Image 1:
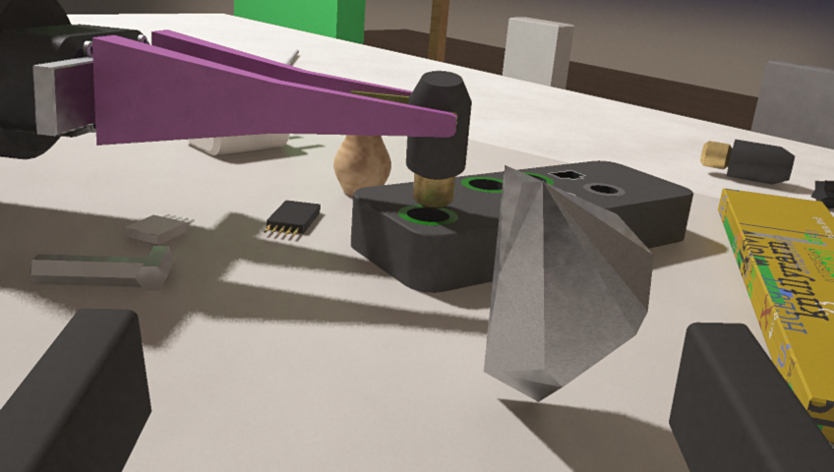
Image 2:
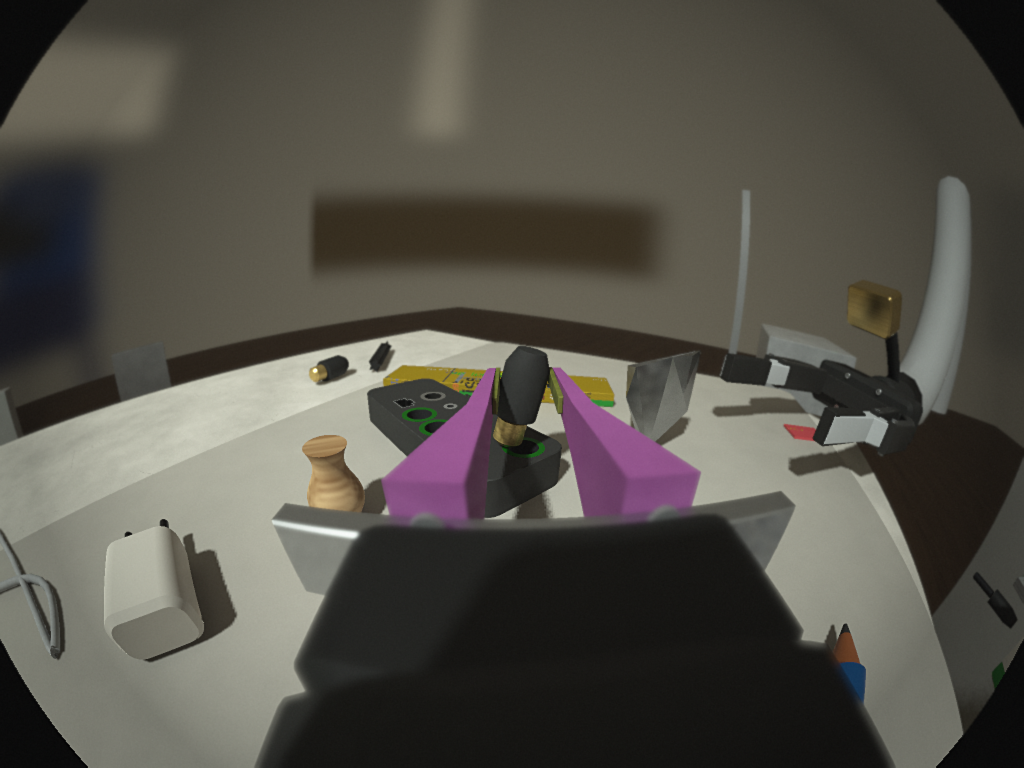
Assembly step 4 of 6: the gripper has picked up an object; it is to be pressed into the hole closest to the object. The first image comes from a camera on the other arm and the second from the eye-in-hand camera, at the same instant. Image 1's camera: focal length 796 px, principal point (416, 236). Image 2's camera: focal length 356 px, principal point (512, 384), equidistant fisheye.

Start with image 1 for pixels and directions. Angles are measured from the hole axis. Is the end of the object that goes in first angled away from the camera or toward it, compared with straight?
away

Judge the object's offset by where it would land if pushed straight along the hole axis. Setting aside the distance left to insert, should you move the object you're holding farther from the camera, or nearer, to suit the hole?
Nearer

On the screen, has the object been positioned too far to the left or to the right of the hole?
It has been positioned too far to the right.

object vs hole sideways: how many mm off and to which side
1.2 mm, right
